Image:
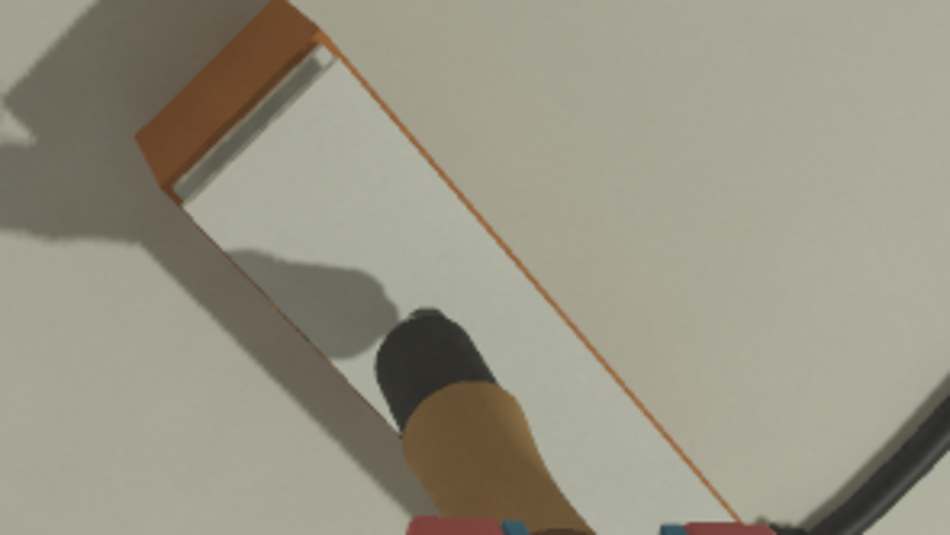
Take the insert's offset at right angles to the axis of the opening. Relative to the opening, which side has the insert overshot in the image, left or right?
Left
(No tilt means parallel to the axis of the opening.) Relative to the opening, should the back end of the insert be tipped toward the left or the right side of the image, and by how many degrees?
Toward the right side, 3.3 degrees
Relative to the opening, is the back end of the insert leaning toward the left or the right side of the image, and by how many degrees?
Toward the left side, 3.3 degrees
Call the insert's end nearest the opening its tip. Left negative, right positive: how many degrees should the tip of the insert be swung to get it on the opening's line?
-3.3°
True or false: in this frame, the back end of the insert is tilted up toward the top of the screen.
False
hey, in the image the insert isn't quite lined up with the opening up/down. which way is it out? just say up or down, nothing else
up
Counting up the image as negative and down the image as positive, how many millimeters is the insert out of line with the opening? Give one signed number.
-1.1 mm
